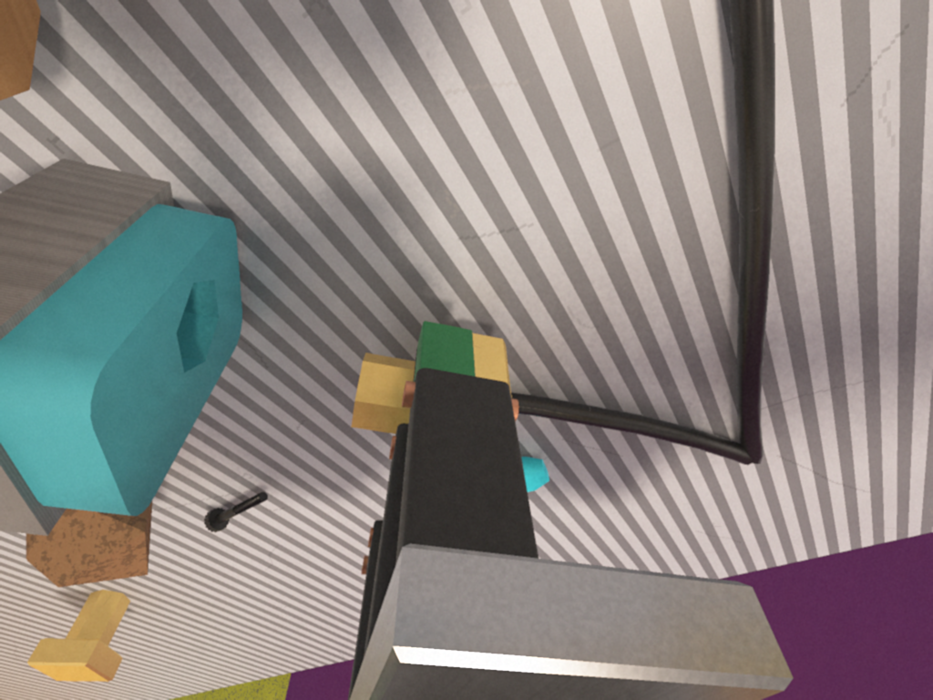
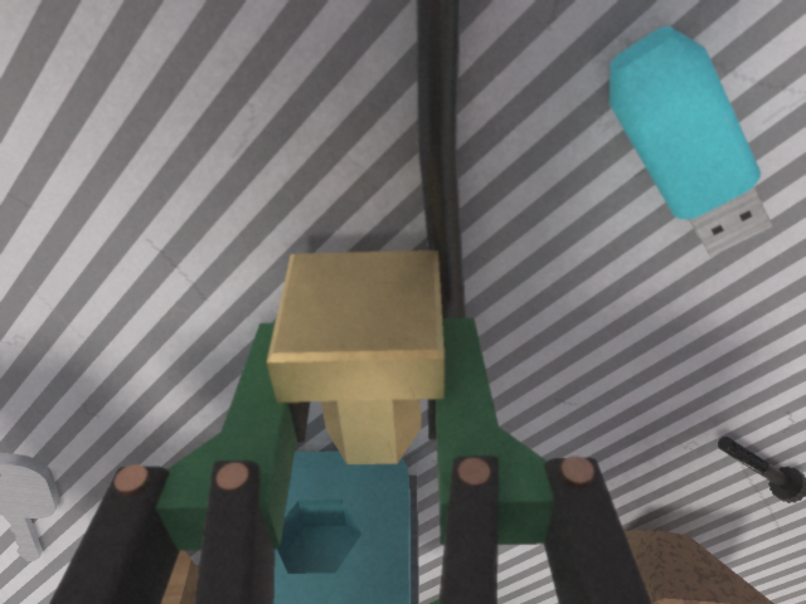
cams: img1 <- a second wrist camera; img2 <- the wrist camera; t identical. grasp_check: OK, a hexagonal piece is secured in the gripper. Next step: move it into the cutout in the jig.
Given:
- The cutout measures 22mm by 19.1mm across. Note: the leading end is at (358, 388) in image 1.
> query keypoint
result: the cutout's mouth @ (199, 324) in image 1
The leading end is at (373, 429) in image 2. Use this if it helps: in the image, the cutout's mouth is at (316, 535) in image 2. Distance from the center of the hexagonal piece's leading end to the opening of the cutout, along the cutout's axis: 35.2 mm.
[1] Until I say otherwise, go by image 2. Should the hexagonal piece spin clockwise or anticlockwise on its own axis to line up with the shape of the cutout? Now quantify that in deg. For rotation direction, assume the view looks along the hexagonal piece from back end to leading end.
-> 0 deg
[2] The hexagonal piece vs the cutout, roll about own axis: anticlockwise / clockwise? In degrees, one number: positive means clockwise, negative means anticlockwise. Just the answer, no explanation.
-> 0
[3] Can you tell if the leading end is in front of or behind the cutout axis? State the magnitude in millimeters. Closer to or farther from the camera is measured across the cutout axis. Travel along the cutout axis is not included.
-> 0.5 mm behind
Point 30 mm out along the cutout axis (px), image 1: (339, 349)
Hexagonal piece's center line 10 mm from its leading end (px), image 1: (397, 395)
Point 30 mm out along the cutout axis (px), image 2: (298, 461)
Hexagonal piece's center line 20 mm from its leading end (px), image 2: (366, 363)
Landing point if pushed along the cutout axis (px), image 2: (383, 518)
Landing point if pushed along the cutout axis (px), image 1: (214, 364)
